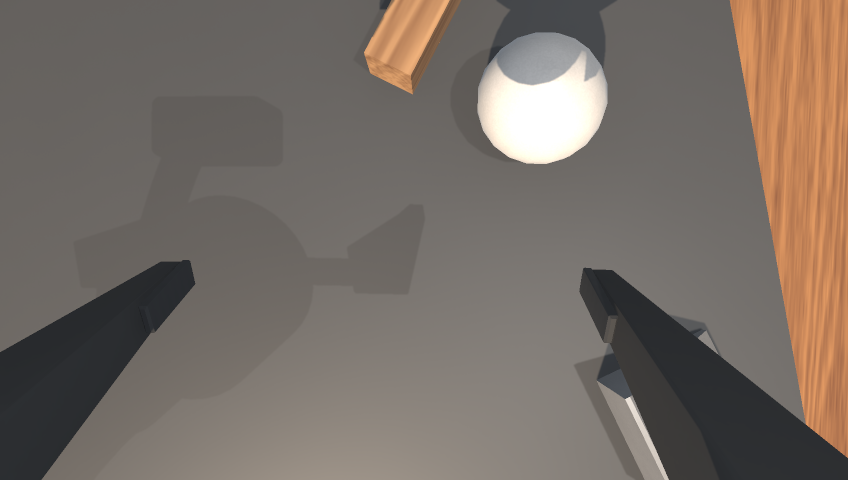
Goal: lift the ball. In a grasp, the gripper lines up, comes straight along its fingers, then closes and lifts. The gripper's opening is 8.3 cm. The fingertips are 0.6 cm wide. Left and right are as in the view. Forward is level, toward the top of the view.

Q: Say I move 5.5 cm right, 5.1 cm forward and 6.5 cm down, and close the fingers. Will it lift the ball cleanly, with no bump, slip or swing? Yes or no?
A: No

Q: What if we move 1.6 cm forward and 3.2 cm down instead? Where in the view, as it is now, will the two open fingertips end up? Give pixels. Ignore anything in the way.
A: (250, 214) and (545, 219)

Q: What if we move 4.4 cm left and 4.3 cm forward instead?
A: (3, 78) and (375, 83)

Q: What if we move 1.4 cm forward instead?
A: (195, 207) and (579, 214)
